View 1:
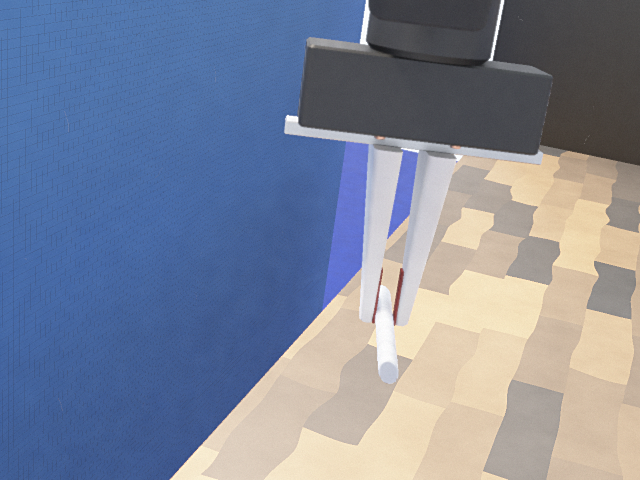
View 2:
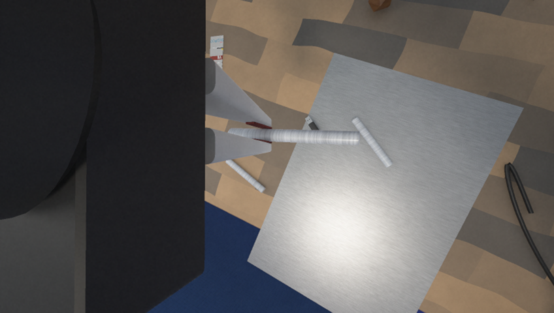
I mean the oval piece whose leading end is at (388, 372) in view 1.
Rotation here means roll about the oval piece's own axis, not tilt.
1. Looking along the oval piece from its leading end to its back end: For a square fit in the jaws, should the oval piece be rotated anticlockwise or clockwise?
clockwise
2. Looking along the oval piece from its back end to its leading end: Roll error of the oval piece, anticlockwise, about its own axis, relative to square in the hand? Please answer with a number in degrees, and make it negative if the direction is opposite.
-21
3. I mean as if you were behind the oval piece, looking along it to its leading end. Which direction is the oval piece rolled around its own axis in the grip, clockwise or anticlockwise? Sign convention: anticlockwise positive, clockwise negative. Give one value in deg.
-21
